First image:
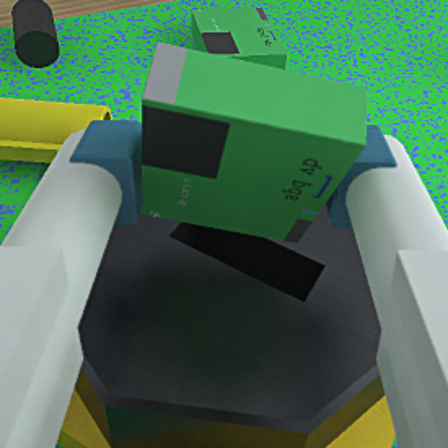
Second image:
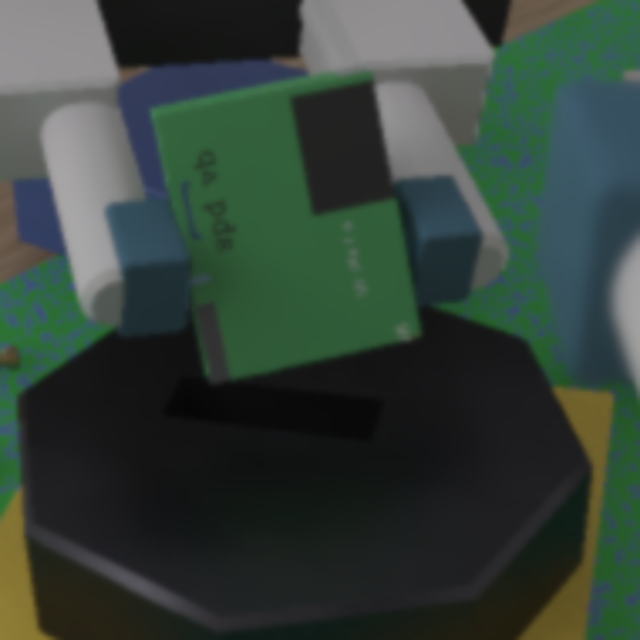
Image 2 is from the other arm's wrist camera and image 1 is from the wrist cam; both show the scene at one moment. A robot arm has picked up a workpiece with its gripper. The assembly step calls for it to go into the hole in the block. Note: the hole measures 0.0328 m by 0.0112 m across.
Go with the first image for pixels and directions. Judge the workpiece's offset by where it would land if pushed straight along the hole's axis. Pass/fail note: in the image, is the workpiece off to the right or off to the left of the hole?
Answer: Off to the left
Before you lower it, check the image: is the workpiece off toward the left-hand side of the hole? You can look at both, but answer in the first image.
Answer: Yes
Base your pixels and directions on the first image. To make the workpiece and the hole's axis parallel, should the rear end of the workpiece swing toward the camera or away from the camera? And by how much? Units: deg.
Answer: 20 deg away
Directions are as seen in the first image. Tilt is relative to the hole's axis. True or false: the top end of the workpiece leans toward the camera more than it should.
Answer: True
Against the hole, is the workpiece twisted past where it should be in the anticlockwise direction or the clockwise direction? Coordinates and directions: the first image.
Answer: anticlockwise
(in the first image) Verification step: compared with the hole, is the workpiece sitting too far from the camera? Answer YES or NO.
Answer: YES
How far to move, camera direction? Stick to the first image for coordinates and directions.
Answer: 2.1 mm toward the camera.
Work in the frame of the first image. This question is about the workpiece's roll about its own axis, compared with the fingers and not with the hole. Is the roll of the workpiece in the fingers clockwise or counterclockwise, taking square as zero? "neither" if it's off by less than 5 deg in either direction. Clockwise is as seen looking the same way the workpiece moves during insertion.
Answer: Clockwise
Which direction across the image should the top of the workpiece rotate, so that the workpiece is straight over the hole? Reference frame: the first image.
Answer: Left
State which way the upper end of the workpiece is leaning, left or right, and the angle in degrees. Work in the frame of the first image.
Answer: Right, 6 degrees
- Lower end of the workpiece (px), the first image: (224, 206)
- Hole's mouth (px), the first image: (246, 250)
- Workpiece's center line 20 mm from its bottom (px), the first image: (239, 160)
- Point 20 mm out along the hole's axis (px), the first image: (255, 183)
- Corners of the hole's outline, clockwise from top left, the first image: (196, 205), (325, 265), (304, 302), (168, 236)
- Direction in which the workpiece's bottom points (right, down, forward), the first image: [-0.18, 0.44, 0.88]
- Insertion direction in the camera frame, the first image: [-0.10, 0.73, 0.67]
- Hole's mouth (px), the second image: (273, 407)
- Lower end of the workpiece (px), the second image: (311, 352)
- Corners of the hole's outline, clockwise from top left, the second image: (181, 375), (384, 399), (371, 442), (161, 415)
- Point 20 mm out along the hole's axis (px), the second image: (270, 297)
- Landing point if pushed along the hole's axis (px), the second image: (312, 410)
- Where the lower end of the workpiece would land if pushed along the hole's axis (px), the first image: (221, 240)
